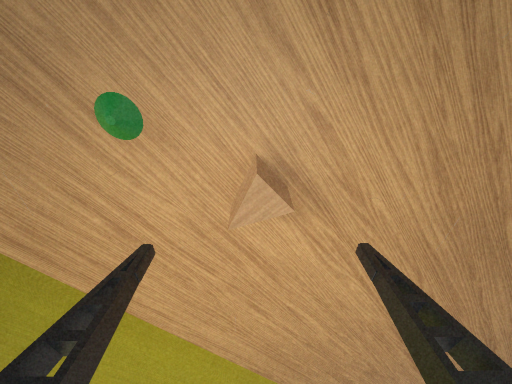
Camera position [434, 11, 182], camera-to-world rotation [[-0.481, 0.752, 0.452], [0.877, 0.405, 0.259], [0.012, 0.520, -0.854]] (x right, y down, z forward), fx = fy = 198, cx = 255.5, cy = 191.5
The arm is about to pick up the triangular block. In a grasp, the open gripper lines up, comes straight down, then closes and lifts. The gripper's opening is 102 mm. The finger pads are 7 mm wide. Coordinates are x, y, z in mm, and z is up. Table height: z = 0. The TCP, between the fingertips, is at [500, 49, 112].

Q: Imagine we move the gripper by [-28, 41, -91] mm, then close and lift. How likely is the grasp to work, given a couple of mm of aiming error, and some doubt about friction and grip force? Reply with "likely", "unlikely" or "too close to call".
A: unlikely
